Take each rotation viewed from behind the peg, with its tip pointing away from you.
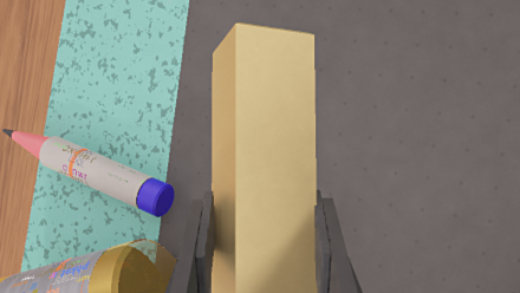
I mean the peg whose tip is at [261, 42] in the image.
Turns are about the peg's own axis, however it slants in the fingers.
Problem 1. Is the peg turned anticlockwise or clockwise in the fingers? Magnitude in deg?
clockwise, 20°
